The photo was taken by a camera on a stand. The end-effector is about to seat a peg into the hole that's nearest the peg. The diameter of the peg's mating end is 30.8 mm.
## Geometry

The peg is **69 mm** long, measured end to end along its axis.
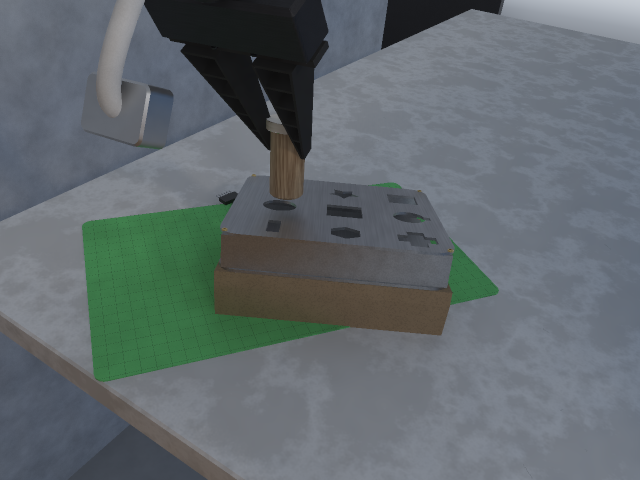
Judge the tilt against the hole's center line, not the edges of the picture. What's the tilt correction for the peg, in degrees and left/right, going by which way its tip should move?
2° left
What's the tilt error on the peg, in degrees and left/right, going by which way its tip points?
2° right
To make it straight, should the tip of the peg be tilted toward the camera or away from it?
The tip should be tilted 5° toward the camera.
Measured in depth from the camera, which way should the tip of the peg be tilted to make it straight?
Toward the camera
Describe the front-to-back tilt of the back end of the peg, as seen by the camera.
Leaning toward the camera
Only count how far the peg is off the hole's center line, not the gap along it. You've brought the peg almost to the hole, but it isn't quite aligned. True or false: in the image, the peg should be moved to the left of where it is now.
True
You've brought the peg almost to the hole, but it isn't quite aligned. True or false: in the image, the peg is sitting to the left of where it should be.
False
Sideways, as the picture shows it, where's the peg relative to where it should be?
Too far right
